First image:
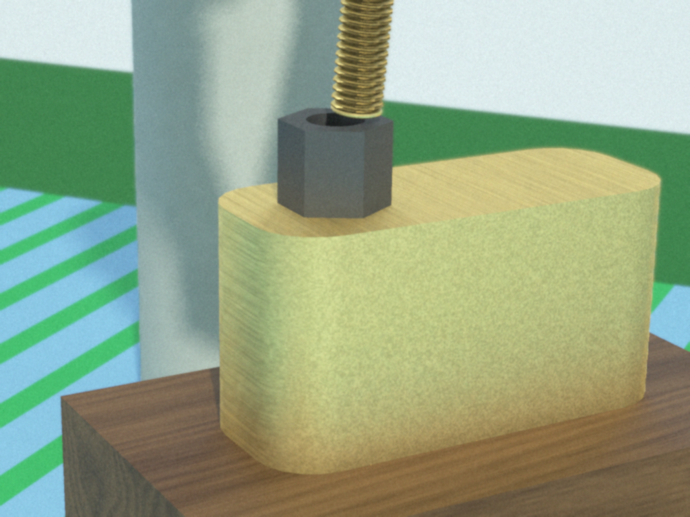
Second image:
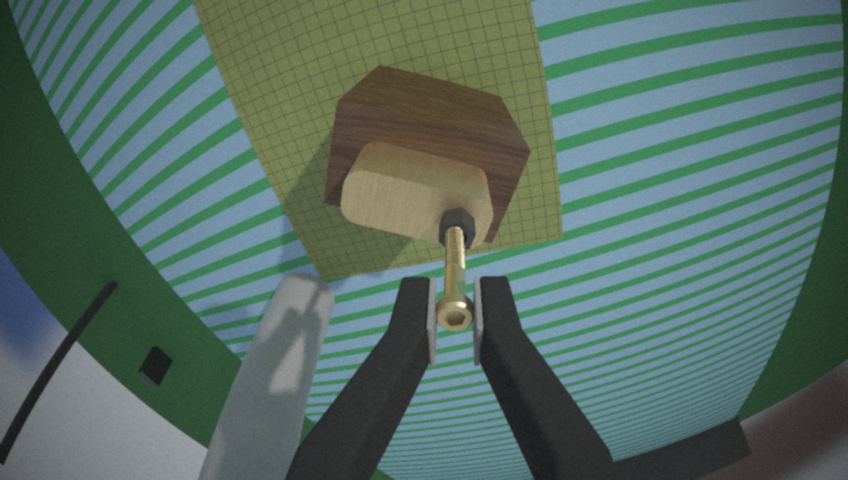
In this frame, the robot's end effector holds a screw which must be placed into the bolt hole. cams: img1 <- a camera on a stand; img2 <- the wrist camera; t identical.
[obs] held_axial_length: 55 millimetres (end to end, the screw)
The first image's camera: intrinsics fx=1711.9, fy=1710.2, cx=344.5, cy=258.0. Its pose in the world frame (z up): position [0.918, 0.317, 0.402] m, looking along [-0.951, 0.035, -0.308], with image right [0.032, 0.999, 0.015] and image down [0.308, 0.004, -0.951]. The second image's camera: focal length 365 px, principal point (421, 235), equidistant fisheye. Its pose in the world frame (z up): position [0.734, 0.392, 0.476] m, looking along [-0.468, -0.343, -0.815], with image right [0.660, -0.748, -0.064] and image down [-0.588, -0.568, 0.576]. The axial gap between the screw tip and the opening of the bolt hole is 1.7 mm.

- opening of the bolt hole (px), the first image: (335, 119)
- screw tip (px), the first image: (356, 111)
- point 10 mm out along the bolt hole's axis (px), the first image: (336, 53)
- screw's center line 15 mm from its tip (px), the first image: (366, 12)
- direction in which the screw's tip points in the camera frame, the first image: [-0.09, 0.92, 0.37]
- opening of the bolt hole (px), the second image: (457, 238)
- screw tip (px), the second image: (454, 234)
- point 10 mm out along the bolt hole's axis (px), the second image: (457, 251)
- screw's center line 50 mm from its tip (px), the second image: (454, 309)
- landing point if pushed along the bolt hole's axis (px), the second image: (454, 232)
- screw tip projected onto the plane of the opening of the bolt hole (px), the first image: (356, 122)
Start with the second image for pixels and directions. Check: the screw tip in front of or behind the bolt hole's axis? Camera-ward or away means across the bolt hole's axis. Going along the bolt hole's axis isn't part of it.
in front
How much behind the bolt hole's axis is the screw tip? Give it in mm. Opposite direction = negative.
-3.2
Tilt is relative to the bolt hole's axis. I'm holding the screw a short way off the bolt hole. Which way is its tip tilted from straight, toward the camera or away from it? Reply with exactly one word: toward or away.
away
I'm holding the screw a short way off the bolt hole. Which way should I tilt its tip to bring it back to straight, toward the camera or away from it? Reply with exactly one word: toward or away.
toward
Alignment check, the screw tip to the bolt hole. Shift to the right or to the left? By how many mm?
right, 1.0 mm
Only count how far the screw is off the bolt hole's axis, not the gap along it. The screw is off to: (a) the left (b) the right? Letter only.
a
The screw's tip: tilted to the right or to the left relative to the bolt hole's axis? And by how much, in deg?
0 deg
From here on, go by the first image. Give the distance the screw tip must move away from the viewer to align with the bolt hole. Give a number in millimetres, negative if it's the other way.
1.4
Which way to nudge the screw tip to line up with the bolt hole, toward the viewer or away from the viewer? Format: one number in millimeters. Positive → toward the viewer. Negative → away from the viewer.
-1.4
